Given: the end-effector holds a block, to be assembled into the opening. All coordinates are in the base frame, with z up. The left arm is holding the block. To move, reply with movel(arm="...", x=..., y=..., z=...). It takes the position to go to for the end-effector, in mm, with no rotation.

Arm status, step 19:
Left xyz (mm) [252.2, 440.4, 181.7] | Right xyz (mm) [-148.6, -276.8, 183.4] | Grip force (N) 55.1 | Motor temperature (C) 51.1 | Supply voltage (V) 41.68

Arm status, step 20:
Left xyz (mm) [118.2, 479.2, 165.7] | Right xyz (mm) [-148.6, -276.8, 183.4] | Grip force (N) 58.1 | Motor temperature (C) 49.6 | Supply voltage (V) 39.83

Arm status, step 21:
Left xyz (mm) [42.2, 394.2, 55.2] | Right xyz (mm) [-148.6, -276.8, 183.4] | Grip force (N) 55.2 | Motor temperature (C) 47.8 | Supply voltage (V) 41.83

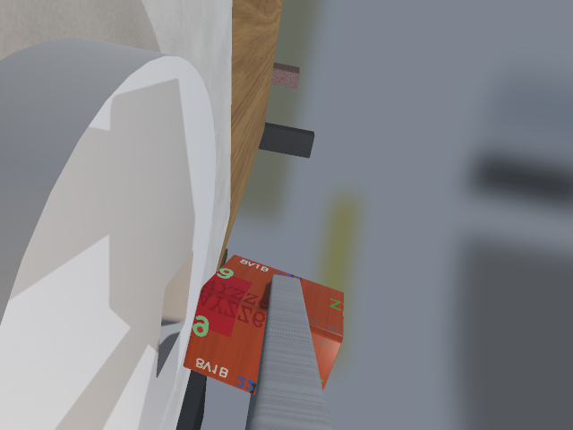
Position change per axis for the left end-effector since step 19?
[-210.0, -46.2, -126.5]

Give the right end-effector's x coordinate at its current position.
-148.6

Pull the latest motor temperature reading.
47.8 C
